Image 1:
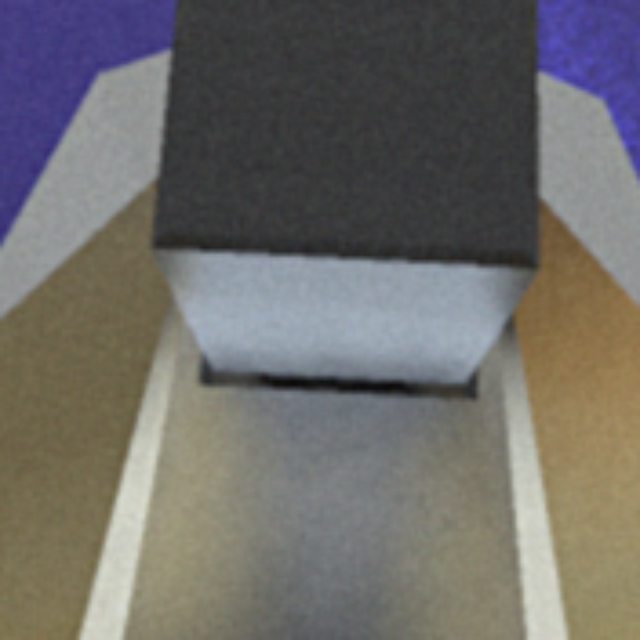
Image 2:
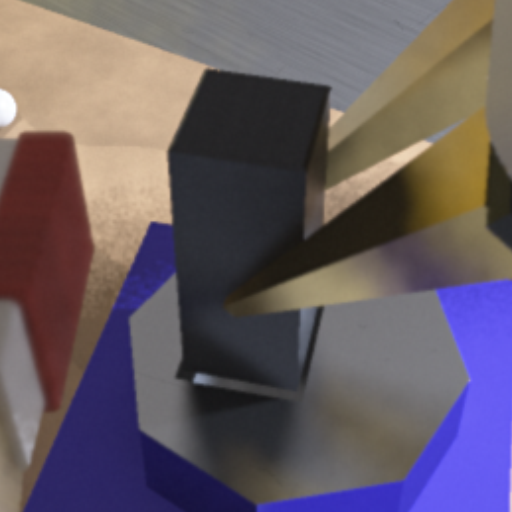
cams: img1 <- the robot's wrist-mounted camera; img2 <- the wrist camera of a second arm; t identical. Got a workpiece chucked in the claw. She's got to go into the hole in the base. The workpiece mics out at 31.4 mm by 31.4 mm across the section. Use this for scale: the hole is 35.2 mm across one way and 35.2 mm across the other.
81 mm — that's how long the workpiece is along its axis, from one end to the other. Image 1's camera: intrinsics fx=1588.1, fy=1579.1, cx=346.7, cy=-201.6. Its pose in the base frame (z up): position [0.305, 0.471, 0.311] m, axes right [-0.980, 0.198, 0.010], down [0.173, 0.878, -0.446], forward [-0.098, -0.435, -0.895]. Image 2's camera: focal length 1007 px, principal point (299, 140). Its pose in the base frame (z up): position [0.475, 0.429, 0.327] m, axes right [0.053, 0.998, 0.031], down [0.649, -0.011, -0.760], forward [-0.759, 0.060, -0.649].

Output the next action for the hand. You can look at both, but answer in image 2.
It's lined up and straight, so slide it straight in.
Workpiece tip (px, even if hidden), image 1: (345, 251)
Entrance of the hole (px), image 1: (344, 250)
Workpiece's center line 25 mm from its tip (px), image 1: (347, 210)
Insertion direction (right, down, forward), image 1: [-0.01, 0.45, 0.89]
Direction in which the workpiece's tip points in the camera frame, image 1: [-0.01, 0.45, 0.89]
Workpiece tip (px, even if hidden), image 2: (253, 338)
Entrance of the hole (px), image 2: (252, 339)
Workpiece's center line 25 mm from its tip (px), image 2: (253, 278)
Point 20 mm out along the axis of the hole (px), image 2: (252, 291)
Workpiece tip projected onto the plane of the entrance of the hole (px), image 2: (253, 338)
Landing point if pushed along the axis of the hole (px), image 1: (345, 251)
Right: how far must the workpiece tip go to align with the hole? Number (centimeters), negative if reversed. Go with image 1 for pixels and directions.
-0.01
